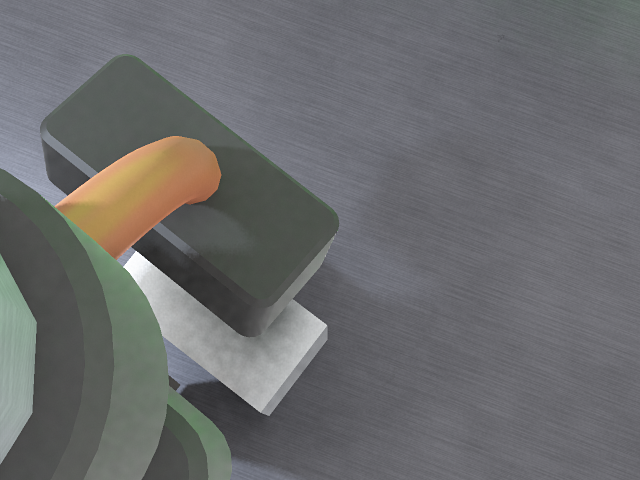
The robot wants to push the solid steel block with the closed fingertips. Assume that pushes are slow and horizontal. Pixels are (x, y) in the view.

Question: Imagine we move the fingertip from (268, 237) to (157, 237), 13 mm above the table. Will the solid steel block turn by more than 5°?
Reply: Yes

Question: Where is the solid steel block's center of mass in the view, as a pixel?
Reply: (222, 316)
